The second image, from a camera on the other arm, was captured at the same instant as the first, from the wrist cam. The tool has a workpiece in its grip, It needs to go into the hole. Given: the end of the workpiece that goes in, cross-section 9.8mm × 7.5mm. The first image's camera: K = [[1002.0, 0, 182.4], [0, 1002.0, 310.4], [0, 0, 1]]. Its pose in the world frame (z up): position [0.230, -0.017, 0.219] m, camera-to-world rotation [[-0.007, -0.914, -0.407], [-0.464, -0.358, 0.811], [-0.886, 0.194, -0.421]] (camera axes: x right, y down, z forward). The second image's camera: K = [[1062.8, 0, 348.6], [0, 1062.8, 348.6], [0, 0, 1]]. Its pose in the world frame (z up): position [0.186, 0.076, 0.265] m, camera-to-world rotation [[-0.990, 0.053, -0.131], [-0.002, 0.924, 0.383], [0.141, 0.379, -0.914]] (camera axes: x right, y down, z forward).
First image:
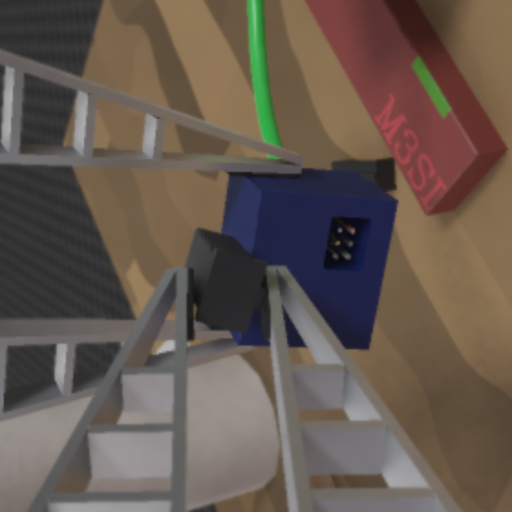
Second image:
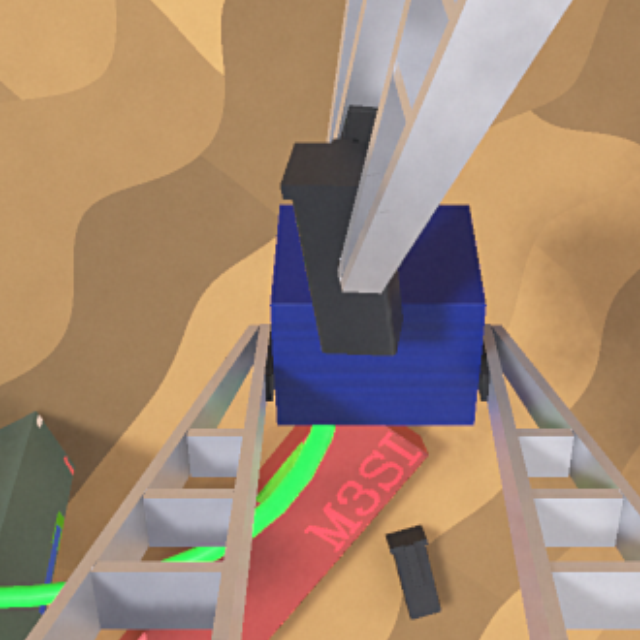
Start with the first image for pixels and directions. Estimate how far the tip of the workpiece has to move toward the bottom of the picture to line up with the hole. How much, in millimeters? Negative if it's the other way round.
-0.7
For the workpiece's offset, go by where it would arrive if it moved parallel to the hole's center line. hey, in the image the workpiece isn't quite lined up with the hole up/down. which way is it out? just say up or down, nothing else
down
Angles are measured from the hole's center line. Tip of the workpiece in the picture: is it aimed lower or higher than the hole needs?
lower
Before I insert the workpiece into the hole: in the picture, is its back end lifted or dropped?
Lifted
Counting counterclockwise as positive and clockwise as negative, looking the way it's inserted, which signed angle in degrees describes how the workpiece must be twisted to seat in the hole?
10°
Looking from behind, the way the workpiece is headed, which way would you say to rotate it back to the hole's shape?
Counterclockwise.
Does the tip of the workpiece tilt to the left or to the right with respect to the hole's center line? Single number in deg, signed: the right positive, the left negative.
+5
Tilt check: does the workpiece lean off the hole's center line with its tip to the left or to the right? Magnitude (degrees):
right, 5 degrees
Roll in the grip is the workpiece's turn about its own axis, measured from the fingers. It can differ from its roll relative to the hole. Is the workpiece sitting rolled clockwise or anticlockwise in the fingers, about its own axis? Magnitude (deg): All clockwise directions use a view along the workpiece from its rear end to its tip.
clockwise, 17 degrees
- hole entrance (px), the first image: [347, 244]
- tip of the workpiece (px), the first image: [208, 258]
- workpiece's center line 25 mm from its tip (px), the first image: [229, 289]
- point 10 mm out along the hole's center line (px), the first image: [367, 261]
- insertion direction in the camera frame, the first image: [-0.20, -0.36, 0.91]
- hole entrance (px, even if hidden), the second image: [335, 233]
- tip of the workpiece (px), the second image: [363, 335]
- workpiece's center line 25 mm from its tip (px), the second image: [338, 177]
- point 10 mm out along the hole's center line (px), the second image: [334, 173]
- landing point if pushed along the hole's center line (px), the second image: [362, 341]
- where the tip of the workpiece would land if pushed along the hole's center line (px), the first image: [207, 256]
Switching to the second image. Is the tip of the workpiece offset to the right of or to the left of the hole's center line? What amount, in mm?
right, 3.8 mm
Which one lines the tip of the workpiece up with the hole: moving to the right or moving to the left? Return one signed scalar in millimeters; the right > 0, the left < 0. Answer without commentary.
-3.8
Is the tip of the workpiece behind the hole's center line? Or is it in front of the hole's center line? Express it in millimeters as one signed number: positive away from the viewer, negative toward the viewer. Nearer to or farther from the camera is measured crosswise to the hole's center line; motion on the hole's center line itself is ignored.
-25.6
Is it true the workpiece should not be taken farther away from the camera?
No
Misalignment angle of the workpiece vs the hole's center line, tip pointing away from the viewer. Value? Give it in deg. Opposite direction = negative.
+6
